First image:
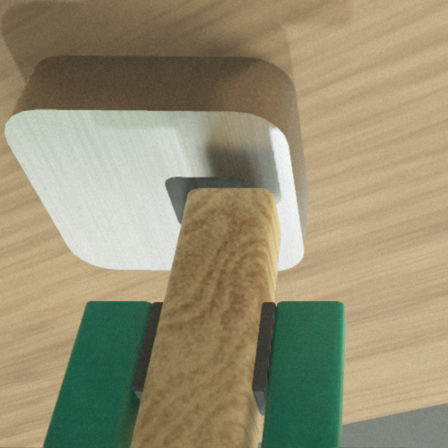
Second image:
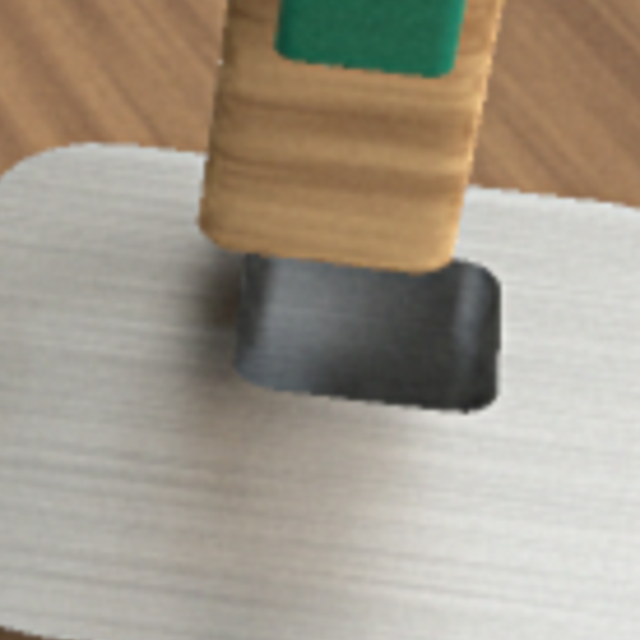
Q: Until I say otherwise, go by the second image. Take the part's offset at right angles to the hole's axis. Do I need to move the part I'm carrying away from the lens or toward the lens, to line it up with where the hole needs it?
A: I need to move it toward the lens.
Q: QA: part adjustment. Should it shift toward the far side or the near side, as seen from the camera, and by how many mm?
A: Near side, 5.9 mm
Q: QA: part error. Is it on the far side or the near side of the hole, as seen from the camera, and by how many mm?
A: Far side, 5.9 mm
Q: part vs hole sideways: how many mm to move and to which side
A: 3.9 mm, right
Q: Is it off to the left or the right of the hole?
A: left
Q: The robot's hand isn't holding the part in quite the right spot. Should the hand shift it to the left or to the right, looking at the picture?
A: It should shift it to the right.
